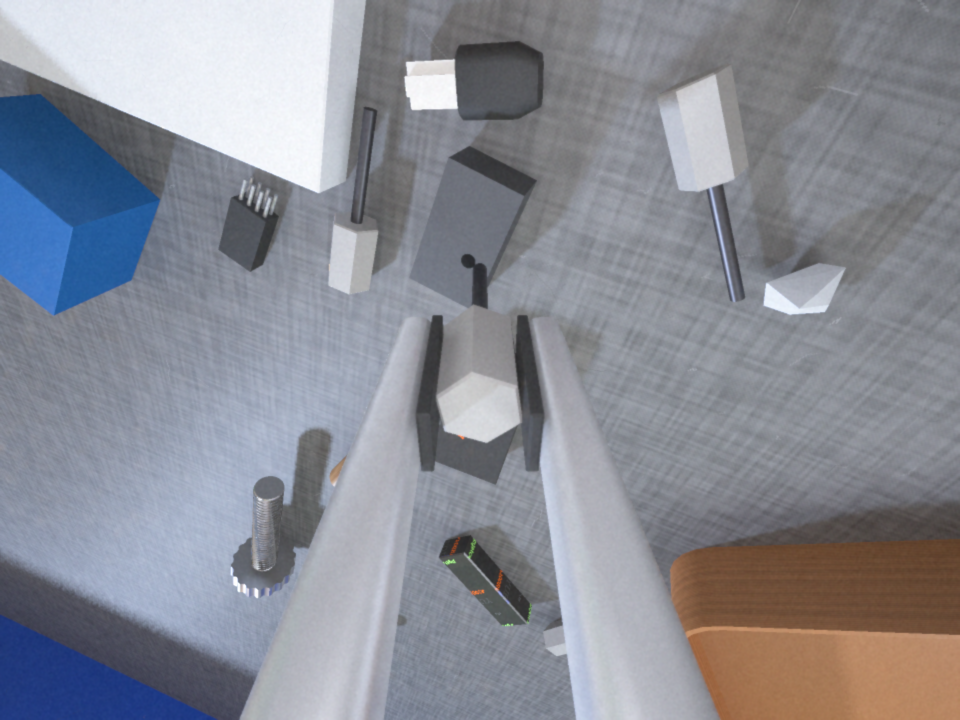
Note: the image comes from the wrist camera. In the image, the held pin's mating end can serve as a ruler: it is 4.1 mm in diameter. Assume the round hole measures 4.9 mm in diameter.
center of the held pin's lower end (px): (479, 269)
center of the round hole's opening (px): (468, 261)
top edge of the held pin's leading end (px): (479, 263)
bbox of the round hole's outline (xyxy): [460, 253, 475, 268]
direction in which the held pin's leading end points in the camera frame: [0.00, -0.57, 0.82]
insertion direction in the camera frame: [0.28, -0.53, 0.80]
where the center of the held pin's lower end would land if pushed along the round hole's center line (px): (489, 257)
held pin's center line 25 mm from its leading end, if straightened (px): (450, 308)

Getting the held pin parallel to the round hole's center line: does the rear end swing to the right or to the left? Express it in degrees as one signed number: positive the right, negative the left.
-17

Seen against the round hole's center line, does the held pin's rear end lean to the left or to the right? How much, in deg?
17° right

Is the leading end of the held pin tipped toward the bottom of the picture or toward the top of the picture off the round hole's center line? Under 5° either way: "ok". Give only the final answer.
ok

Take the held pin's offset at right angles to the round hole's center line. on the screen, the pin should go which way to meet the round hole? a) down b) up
a

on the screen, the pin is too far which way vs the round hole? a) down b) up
b
